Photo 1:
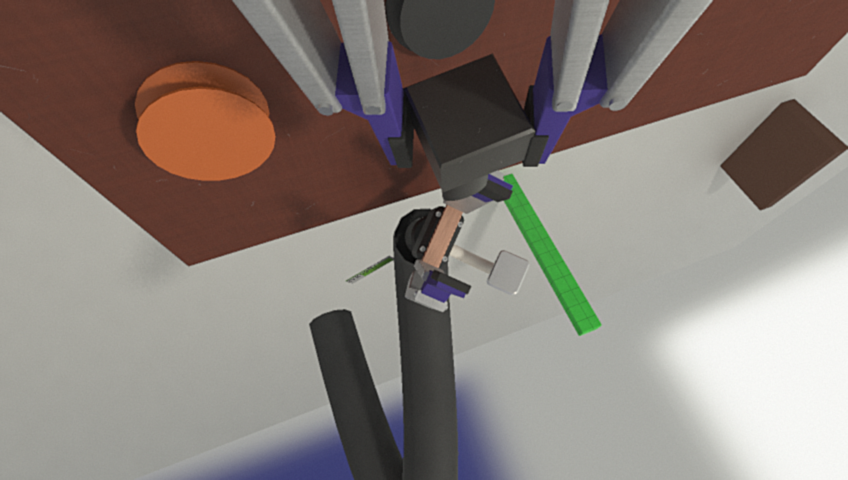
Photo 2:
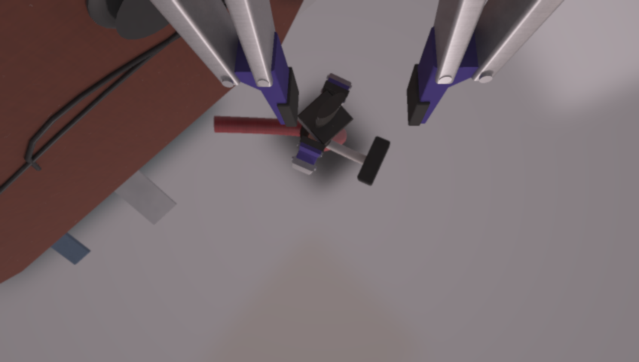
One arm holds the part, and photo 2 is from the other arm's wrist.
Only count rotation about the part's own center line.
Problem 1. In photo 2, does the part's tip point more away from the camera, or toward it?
Toward
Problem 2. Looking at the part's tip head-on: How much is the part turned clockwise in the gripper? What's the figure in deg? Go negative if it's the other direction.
24
